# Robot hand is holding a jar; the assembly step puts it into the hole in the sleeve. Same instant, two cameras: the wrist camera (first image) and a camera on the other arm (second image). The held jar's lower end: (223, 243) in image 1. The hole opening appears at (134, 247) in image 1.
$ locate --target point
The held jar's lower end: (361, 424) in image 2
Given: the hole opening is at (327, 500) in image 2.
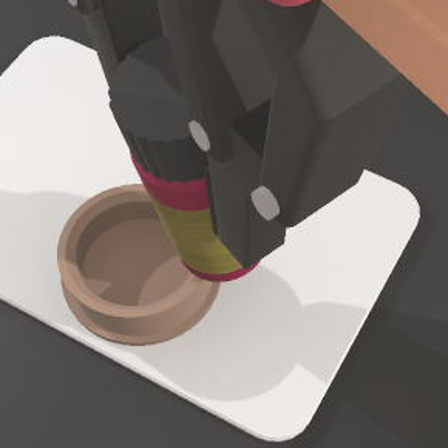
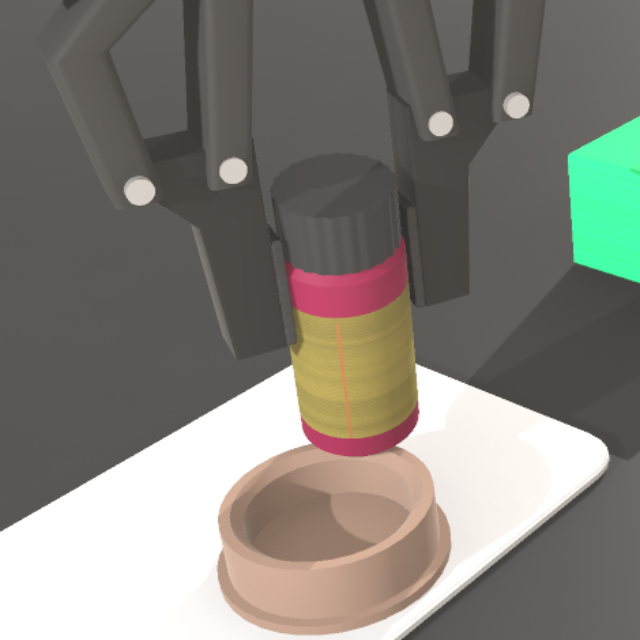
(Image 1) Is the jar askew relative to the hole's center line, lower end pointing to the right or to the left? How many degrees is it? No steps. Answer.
right, 7.8°

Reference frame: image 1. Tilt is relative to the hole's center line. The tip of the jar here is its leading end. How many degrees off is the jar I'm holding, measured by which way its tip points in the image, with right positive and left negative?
7.8°

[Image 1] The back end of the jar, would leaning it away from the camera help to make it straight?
Yes

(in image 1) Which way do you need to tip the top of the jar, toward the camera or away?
away

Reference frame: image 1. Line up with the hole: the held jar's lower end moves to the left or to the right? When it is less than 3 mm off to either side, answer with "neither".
left

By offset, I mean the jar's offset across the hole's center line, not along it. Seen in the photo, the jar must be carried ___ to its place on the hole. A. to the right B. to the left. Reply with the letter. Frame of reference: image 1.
B
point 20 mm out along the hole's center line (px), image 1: (119, 200)
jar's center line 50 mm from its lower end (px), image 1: (179, 111)
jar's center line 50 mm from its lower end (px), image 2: (337, 215)
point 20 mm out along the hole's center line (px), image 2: (311, 410)
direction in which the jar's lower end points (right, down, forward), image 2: [-0.02, 0.82, 0.58]
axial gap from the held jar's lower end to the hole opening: 1.5 mm
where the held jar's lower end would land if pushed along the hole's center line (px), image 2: (362, 430)
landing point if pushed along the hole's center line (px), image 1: (223, 246)

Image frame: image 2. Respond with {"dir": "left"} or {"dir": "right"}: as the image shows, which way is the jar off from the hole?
{"dir": "right"}

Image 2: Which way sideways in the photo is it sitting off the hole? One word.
right

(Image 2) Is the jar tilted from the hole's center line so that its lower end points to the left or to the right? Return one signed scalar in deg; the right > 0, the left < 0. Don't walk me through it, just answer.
-1.4
